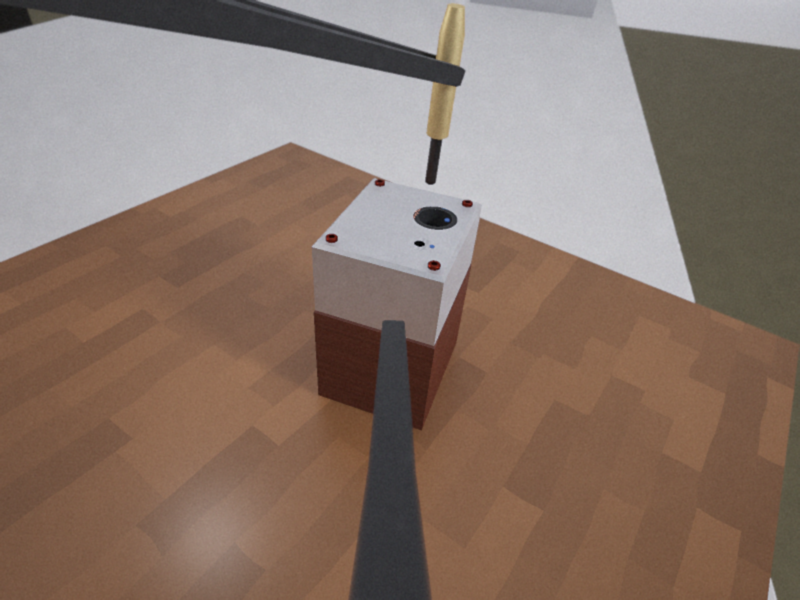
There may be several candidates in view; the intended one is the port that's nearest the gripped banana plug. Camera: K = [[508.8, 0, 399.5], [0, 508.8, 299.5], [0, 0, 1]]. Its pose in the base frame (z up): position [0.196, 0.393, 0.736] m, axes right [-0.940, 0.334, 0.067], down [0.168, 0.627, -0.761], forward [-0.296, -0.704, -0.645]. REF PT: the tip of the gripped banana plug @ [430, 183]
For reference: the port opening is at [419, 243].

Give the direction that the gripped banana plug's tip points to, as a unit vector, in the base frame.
[0.00, -0.06, -1.00]
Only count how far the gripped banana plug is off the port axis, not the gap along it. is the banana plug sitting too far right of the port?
yes
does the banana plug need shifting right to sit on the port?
no
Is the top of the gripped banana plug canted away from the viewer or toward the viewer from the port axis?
toward
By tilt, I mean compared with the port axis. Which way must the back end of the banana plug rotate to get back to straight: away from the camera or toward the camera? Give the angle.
Away from the camera, 3°
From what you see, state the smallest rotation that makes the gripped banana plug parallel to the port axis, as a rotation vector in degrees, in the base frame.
[3, 0, 0]
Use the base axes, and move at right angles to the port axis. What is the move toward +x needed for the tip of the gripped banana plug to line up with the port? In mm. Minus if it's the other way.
2.2
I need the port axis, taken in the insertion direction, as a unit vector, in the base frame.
[0.00, 0.00, -1.00]
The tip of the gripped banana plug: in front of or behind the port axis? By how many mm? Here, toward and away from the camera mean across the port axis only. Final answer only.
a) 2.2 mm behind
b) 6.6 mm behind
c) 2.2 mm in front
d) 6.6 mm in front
a
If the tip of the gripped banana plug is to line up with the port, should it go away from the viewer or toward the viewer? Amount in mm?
2.2 mm toward
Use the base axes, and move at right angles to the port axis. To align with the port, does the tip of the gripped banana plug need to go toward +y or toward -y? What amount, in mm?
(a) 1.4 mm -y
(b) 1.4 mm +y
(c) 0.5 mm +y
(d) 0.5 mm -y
b
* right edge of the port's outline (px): [425, 244]
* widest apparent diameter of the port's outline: 11 px
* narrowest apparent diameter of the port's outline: 6 px
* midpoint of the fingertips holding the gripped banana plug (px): [453, 72]
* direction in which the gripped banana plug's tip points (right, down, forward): [-0.09, 0.73, 0.68]
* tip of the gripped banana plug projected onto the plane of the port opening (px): [423, 240]
